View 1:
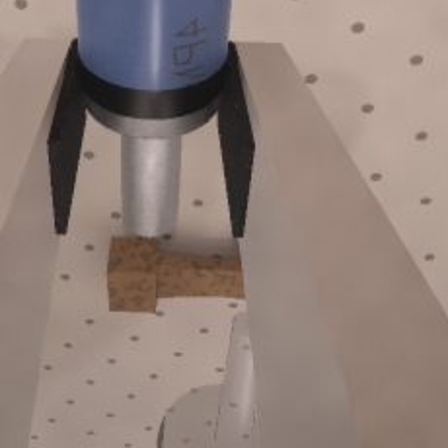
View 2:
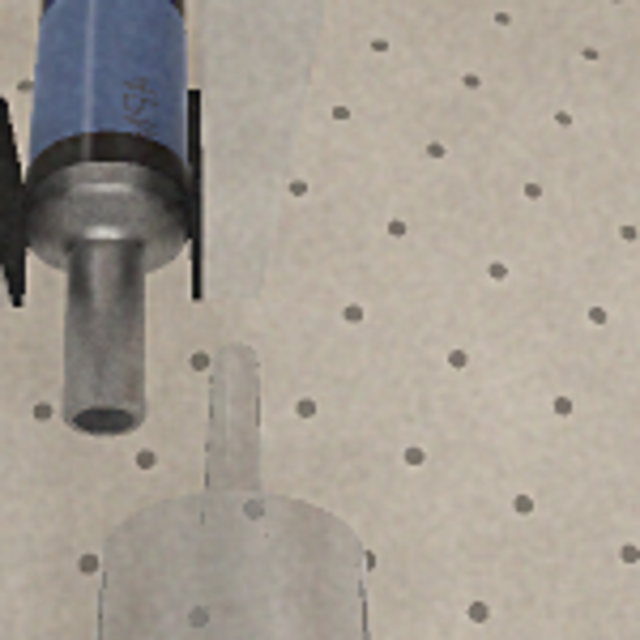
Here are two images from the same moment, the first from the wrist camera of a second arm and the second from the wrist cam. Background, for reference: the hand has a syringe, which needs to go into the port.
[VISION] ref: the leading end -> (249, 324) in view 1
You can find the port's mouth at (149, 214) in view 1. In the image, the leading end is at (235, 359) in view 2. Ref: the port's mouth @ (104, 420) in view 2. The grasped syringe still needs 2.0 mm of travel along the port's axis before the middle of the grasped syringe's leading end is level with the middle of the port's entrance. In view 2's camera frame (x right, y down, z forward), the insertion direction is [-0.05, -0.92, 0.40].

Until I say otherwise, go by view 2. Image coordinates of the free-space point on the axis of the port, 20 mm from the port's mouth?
(104, 587)
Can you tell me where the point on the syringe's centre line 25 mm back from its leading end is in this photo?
(233, 574)
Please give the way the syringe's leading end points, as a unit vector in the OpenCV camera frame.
[0.00, -0.81, 0.59]
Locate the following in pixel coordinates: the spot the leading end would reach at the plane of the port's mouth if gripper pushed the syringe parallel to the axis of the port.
(234, 342)
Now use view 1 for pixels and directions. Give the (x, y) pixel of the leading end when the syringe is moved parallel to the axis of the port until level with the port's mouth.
(250, 315)
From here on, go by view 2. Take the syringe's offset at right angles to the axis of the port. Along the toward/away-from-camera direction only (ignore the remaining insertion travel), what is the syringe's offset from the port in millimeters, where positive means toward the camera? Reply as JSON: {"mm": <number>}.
{"mm": 17.8}
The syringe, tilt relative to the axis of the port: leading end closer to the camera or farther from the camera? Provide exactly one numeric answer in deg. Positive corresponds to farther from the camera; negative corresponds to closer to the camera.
13
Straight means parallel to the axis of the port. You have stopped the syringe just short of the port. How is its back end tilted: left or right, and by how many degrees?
Left, 3°
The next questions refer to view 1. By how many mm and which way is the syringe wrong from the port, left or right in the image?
16.7 mm right
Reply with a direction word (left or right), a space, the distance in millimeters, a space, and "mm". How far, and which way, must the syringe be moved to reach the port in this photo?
left 16.7 mm
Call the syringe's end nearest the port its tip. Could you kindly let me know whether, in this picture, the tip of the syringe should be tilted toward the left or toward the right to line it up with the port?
The tip should be tilted toward the left.
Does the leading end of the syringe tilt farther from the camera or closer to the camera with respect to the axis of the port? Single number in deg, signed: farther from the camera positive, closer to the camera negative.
13
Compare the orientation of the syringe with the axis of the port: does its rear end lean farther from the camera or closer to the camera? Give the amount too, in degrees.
Closer, 13°
